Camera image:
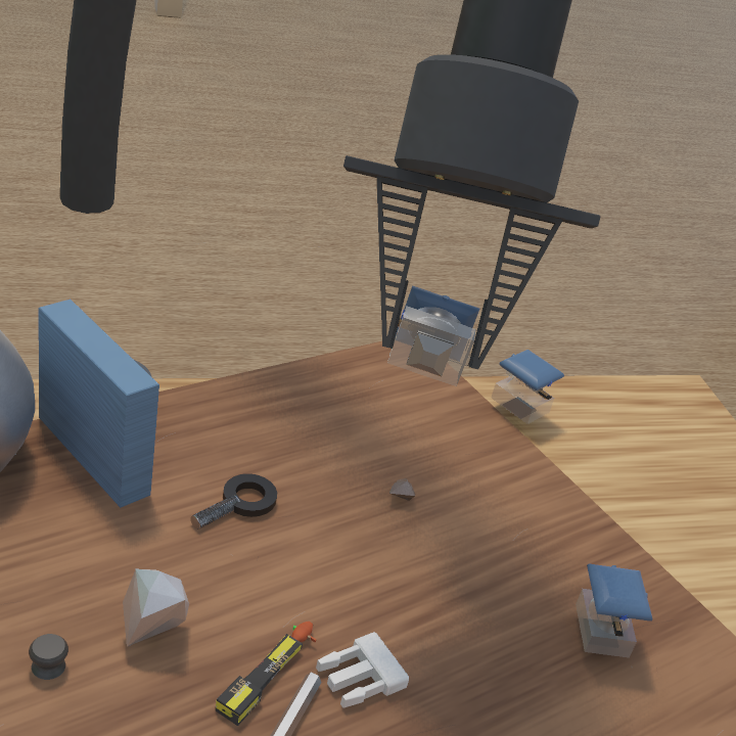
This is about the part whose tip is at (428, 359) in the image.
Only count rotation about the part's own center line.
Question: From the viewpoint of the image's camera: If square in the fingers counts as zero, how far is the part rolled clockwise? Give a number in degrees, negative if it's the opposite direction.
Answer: 6
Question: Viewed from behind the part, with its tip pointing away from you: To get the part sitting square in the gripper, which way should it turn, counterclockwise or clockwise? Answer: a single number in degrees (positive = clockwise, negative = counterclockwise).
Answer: 6
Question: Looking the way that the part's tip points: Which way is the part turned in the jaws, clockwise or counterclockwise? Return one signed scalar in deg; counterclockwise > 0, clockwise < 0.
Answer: 6
